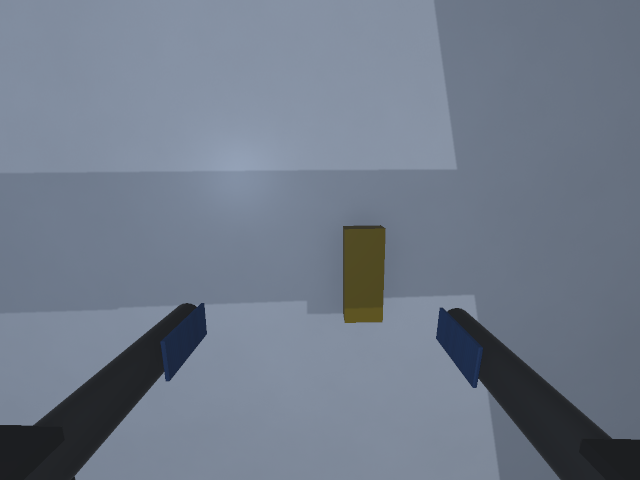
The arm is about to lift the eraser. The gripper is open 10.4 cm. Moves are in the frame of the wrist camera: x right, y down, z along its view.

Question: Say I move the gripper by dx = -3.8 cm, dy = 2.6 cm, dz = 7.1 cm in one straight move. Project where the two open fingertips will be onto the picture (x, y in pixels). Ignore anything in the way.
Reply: [198, 324] and [340, 327]

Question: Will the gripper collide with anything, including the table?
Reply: Yes

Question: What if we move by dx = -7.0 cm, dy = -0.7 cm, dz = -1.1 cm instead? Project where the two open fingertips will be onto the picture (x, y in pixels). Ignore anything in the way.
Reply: [22, 309] and [276, 314]

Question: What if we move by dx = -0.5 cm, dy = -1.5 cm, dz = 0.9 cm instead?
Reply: [203, 281] and [417, 285]

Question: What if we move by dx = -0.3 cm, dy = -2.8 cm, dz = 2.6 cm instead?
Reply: [221, 253] and [409, 256]
